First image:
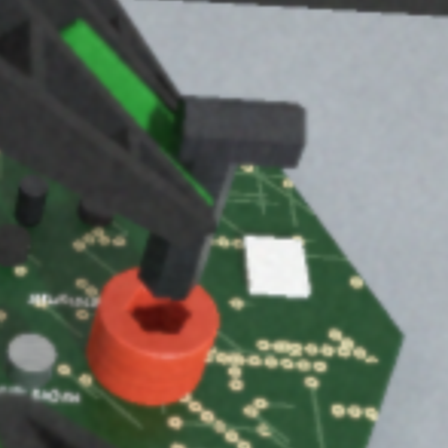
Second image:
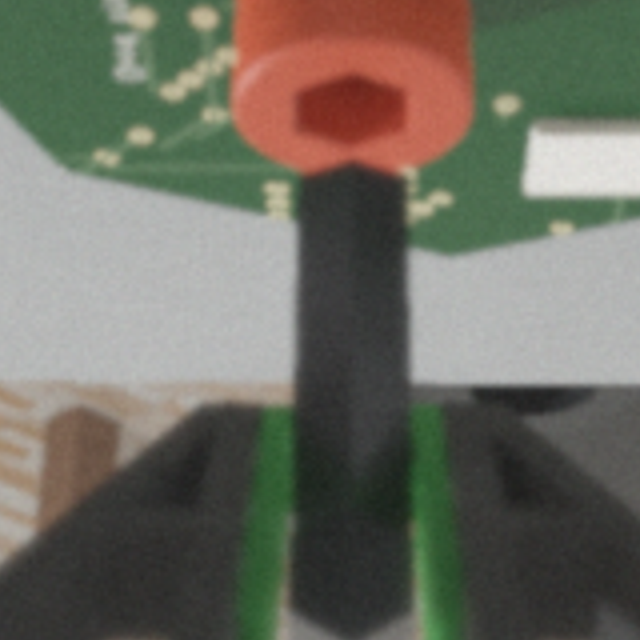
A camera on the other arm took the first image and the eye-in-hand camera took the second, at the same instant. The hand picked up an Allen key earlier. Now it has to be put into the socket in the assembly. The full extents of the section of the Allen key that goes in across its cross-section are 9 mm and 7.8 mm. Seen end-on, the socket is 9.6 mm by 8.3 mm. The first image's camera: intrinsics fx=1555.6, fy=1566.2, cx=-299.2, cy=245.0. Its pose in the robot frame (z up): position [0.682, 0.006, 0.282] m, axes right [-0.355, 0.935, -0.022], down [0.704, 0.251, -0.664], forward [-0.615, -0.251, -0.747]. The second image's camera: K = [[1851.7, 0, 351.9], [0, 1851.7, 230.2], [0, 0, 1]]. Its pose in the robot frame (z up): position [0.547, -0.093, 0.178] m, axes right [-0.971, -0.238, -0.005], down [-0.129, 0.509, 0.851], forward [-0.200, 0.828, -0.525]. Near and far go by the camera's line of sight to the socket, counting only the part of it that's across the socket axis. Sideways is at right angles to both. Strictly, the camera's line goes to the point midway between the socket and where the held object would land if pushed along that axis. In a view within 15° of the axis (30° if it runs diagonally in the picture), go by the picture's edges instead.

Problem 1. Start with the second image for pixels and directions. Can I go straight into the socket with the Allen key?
Yes. It's lined up and straight, so push it straight in.
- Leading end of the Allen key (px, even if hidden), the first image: [167, 281]
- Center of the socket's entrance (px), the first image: [158, 310]
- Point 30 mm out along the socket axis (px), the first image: [202, 168]
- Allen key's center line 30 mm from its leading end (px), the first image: [212, 133]
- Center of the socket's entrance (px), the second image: [352, 113]
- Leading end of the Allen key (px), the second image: [353, 187]
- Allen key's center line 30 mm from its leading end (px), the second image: [351, 591]
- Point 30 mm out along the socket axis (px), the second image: [350, 496]
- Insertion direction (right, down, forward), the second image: [0.00, -0.85, 0.52]
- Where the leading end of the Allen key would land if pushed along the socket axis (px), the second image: [353, 113]
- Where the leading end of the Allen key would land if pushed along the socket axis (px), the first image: [158, 309]
